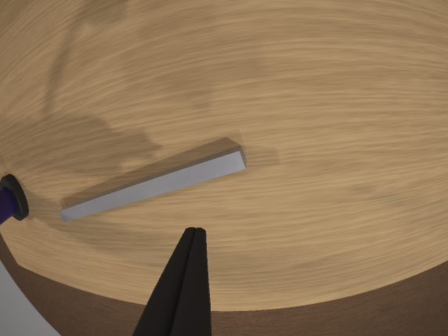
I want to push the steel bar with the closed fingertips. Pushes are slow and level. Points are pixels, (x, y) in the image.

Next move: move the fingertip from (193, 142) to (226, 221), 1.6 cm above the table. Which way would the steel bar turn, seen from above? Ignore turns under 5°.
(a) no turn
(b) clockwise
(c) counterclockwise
b
